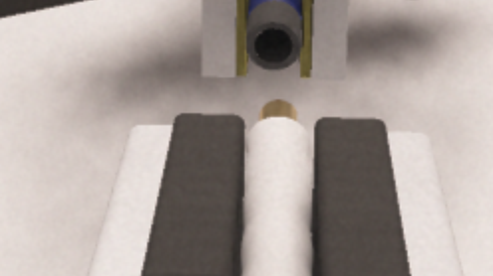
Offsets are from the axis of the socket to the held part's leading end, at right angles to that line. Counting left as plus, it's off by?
-1.0 mm
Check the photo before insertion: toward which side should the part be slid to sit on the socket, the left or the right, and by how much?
The left, 1.0 mm
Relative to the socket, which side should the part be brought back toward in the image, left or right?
Left
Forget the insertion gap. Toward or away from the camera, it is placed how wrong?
Too far away from the camera
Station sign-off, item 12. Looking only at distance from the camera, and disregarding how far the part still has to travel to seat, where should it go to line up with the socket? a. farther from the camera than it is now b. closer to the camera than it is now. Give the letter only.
b
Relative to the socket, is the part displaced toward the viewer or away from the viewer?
Away from the viewer
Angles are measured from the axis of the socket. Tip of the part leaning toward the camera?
Yes
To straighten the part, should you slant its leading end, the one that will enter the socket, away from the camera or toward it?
away
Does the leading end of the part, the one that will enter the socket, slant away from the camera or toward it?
toward
